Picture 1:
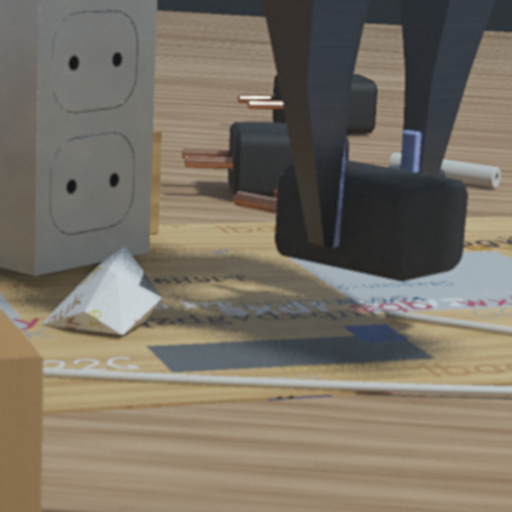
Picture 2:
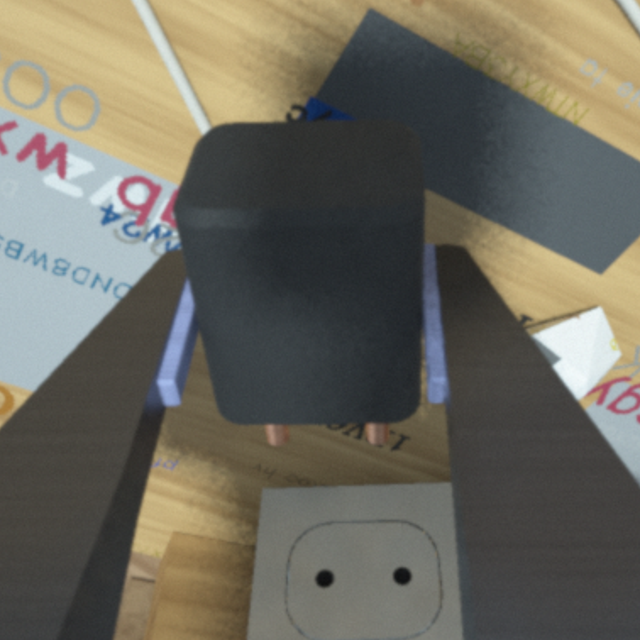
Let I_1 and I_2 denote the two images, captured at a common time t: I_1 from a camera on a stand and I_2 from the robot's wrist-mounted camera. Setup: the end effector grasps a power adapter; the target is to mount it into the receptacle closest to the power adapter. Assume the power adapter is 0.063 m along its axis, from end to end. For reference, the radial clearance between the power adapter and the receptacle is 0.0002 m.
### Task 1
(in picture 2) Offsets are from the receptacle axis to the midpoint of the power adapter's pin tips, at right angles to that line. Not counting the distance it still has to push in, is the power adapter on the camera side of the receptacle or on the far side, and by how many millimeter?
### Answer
On the camera side, 4.6 mm.
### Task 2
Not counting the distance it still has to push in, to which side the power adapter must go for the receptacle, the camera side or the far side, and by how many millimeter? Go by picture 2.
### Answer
To the far side, 4.6 mm.
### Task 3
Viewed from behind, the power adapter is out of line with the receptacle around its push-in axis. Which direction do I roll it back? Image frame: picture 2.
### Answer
Counterclockwise
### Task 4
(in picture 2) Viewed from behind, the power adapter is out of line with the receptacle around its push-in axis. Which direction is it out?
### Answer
Clockwise
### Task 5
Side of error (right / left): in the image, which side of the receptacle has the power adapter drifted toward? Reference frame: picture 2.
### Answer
Left
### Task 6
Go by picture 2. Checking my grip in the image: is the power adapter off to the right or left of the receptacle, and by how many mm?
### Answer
Left, 5.3 mm
